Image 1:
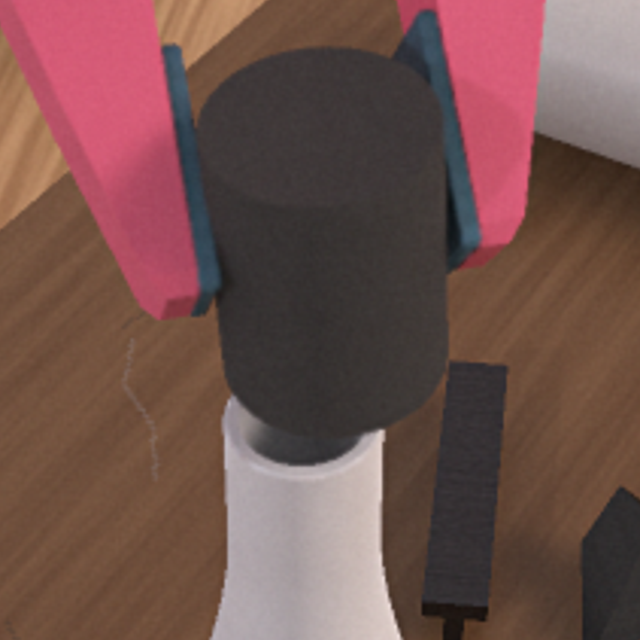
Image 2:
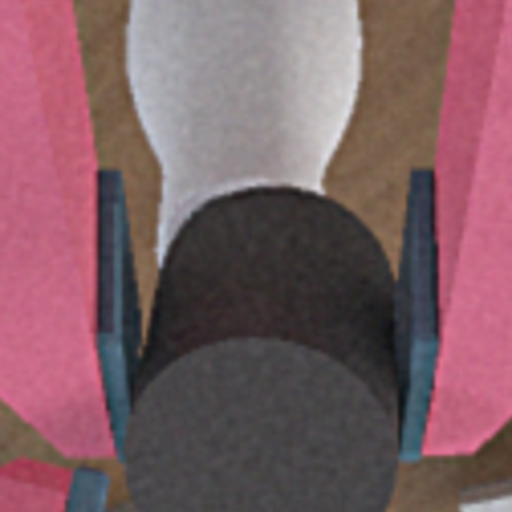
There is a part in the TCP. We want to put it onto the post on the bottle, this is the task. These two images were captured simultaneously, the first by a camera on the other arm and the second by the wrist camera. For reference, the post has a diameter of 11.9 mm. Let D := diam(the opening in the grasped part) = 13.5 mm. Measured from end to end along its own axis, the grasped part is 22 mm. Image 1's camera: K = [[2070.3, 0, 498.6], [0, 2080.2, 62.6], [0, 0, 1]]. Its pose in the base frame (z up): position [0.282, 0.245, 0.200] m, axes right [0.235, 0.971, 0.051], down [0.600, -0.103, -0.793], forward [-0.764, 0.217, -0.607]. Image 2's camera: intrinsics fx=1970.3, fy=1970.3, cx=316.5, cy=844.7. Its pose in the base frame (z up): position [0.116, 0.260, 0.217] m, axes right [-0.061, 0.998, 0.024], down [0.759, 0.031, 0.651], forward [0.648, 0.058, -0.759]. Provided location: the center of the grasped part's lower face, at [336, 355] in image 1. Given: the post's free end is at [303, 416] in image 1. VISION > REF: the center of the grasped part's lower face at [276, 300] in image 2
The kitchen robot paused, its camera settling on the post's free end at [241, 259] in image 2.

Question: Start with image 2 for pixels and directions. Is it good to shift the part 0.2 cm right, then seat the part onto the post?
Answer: Not yet. That move goes the wrong way. Tilt the part's rear end 3° right, pivoting on its leading end. Shift the part 0.2 cm left. Then slide it straight on.
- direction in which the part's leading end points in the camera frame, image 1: [0.00, 0.78, 0.62]
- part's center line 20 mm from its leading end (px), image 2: [261, 447]
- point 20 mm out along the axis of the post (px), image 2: [240, 394]
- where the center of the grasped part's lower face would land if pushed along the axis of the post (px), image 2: [276, 262]
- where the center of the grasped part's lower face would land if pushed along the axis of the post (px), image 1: [335, 412]

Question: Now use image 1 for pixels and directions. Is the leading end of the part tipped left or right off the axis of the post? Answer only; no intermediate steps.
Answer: right
